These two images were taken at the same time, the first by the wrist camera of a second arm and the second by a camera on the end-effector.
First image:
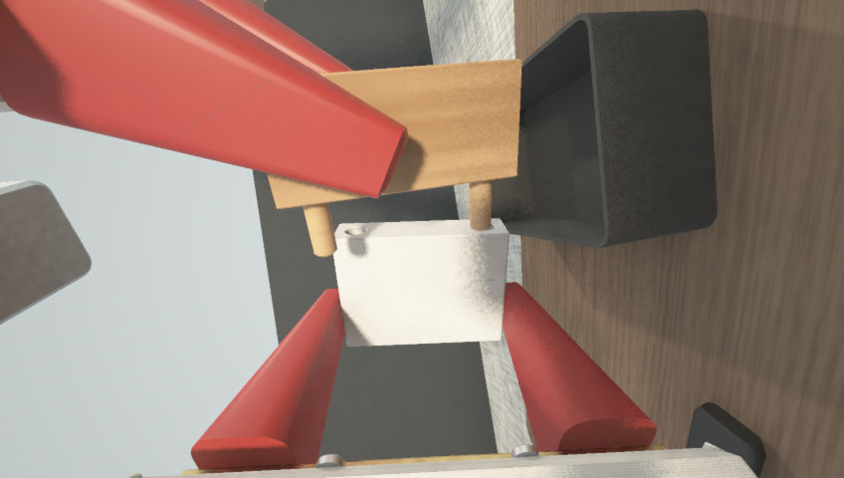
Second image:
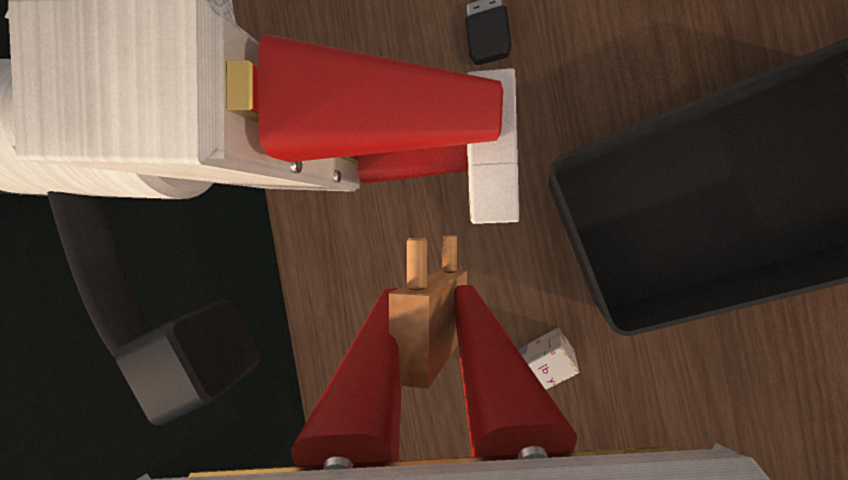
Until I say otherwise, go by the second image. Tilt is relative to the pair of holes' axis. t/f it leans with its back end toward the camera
true
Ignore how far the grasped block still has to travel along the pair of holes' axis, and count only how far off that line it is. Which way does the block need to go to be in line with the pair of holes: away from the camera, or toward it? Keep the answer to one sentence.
It needs to go away from the camera.
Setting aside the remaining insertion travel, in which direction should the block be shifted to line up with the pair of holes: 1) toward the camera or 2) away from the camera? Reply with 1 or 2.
2
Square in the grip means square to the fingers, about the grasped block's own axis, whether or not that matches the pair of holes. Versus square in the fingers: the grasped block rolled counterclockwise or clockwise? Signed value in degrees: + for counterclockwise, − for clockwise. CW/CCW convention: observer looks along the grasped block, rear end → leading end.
17
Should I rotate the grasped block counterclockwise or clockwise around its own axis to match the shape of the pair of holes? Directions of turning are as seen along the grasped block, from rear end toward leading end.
clockwise
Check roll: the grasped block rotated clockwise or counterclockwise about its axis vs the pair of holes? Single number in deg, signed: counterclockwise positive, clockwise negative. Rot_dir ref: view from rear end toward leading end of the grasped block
11
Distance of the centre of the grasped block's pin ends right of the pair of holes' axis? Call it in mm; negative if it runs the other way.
-18.1
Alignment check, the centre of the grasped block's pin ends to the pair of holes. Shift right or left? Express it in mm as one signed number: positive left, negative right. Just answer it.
-18.1
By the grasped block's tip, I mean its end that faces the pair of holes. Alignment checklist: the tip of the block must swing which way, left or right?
left
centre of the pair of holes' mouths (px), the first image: x=420, y=228
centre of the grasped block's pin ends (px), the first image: x=406, y=239
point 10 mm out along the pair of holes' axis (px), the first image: x=419, y=196
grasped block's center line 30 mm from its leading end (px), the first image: x=392, y=115
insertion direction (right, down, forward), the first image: [0.02, 0.92, 0.40]
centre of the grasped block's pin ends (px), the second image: x=436, y=236
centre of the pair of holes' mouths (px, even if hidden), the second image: x=489, y=220
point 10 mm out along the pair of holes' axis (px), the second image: x=490, y=249
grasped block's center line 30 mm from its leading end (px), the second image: x=435, y=325
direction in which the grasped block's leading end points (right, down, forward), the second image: [0.00, -1.00, -0.02]
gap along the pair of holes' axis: 4.6 mm
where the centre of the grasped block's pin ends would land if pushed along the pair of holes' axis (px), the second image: x=435, y=222
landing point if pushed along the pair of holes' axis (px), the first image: x=407, y=255
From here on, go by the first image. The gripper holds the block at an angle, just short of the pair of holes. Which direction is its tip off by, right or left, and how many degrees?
Right, 3 degrees
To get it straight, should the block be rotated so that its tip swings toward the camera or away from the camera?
Toward the camera
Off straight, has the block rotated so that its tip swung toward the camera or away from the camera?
Away from the camera
